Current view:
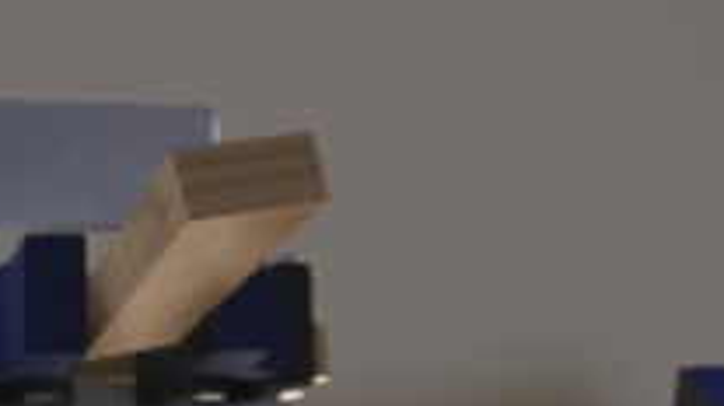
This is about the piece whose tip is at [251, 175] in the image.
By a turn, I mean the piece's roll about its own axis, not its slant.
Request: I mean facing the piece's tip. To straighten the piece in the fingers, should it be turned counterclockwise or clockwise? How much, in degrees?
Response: clockwise, 11°
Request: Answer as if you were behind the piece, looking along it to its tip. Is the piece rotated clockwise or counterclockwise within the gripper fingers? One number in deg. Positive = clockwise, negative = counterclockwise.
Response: +11
